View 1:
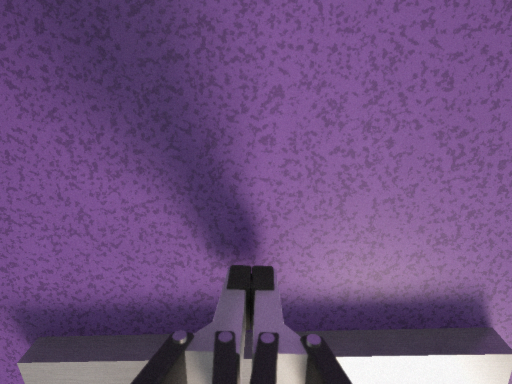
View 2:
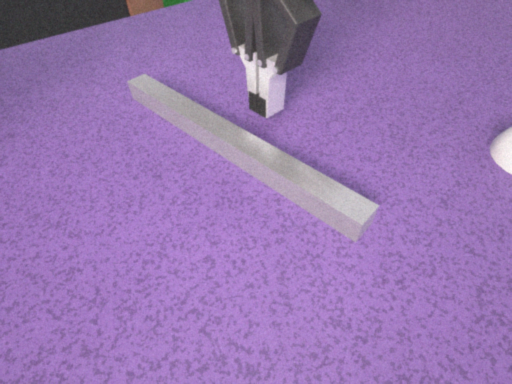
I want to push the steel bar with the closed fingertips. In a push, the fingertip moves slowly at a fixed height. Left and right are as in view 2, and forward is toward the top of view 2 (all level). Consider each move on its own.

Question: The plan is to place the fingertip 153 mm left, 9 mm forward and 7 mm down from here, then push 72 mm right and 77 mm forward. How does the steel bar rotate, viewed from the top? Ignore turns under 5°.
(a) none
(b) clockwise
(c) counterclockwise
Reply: b

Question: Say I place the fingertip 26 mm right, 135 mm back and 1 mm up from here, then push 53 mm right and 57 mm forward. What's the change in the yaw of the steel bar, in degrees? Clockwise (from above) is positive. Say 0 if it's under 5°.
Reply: -23

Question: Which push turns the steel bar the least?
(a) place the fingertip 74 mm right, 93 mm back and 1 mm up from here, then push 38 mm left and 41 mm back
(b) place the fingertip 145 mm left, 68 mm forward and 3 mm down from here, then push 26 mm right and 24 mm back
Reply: (b)

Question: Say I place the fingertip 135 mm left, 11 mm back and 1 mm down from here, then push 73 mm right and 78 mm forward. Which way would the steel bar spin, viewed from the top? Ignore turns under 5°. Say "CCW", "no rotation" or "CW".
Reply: CW

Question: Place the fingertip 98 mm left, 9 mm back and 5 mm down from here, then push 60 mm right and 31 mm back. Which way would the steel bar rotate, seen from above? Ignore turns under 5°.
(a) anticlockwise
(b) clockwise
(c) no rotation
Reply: c

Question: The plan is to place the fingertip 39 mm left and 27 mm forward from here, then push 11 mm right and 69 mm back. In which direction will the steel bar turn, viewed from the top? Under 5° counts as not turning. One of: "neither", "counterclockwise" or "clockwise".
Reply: neither
